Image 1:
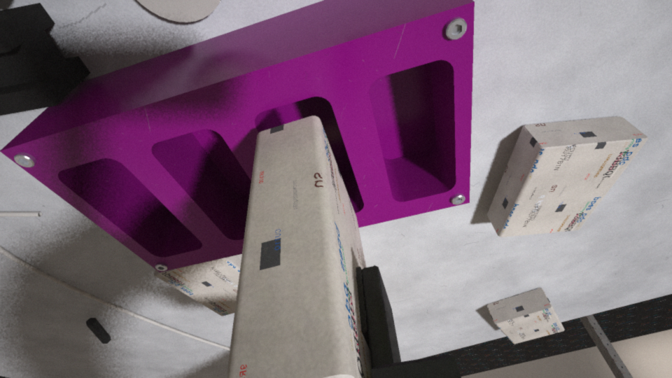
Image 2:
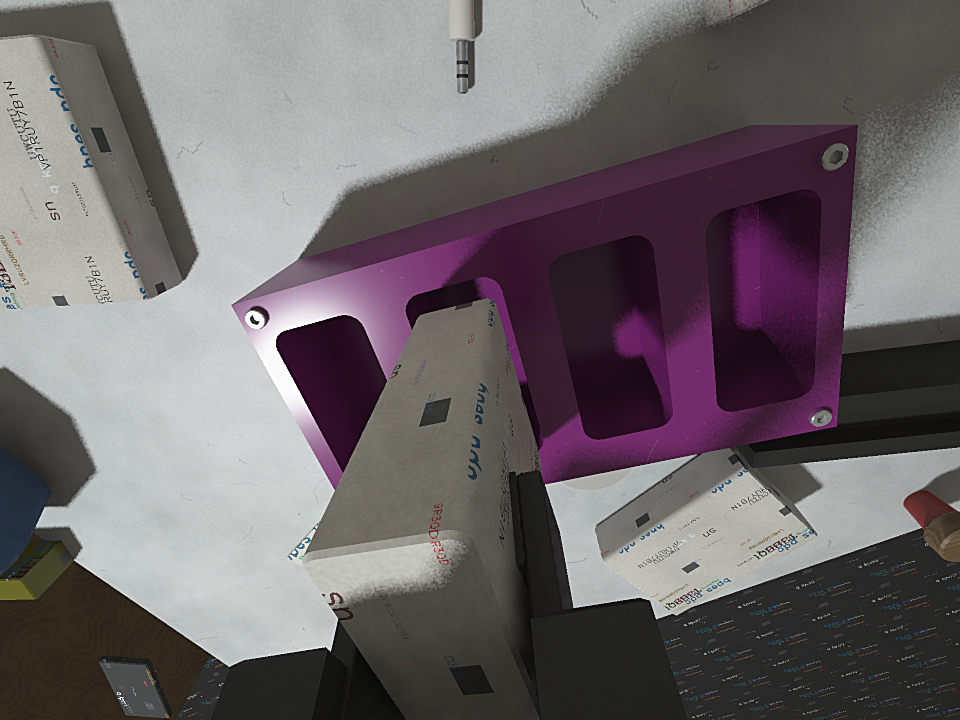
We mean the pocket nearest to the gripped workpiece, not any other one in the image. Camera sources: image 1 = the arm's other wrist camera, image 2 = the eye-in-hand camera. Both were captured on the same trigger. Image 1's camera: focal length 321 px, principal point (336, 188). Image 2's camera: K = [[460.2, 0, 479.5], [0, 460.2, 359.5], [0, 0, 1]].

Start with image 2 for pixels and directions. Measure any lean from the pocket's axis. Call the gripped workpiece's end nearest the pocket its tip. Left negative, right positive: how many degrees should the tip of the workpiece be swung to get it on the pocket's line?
-2.3°
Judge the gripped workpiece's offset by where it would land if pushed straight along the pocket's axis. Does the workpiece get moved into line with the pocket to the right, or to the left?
left
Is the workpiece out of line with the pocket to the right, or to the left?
right
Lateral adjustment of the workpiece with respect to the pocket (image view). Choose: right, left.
Left
